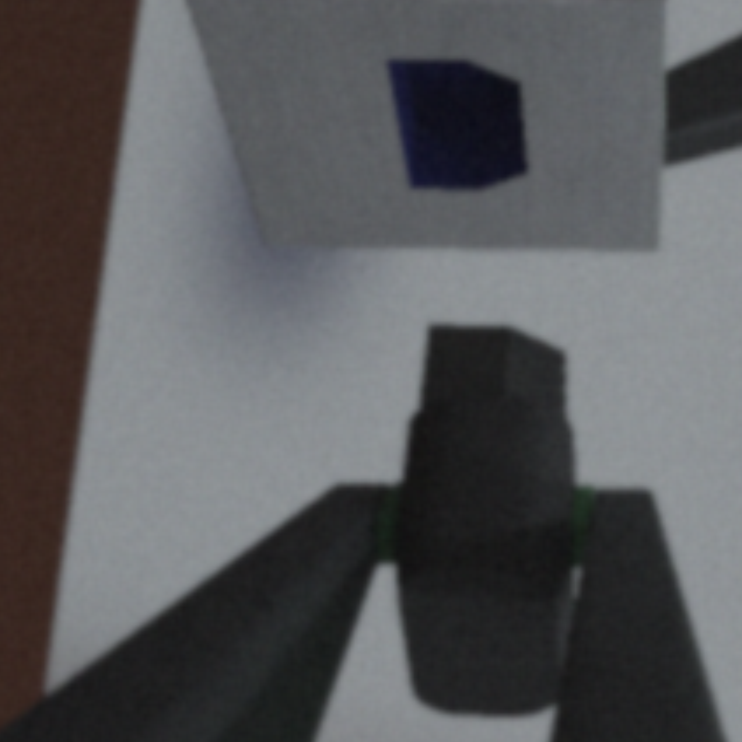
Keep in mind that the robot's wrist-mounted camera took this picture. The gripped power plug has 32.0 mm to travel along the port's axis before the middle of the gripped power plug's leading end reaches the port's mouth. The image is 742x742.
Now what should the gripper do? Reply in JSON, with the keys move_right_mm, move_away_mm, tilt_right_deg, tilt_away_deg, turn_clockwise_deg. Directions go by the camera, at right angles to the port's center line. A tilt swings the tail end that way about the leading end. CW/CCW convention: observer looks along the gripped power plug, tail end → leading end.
{"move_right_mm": -5.9, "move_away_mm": -3.5, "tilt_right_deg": 2, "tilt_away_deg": 13, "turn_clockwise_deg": 0}
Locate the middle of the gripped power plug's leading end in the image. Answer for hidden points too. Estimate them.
(502,401)
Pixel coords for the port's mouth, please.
(461,128)
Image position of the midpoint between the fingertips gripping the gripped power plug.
(494,503)
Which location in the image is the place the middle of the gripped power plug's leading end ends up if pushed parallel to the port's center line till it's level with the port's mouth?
(513,150)
